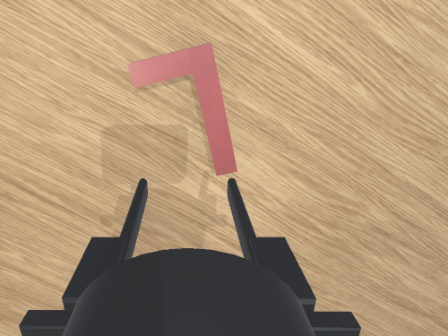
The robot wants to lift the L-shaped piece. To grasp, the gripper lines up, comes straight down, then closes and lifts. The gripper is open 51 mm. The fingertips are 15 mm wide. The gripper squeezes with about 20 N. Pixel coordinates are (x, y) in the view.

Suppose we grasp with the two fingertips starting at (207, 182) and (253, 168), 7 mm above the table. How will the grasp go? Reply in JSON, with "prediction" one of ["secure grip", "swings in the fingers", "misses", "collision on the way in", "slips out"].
{"prediction": "misses"}
